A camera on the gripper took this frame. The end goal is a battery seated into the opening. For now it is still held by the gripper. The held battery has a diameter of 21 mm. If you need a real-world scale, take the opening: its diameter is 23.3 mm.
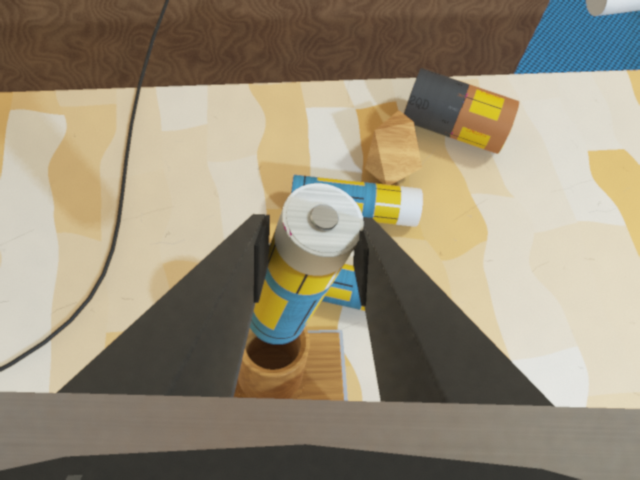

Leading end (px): [276, 315]
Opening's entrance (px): [273, 341]
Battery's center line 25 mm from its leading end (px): [289, 287]
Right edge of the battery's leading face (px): [305, 319]
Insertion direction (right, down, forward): [-0.10, 0.51, 0.85]
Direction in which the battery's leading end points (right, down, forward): [-0.23, 0.45, 0.86]
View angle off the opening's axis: 22°
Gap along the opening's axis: 4.27 cm
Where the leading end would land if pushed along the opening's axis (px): [272, 358]
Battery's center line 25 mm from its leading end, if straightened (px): [279, 282]

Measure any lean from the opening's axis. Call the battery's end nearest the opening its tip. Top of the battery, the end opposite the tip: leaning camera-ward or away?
Camera-ward

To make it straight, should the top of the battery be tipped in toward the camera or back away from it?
It should be tipped 3 degrees back away from the camera.

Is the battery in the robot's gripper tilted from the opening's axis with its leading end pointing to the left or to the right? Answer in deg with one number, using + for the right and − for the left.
-8

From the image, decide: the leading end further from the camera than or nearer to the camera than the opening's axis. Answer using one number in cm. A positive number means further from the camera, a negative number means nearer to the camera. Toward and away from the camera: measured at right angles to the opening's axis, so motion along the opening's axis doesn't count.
-0.75
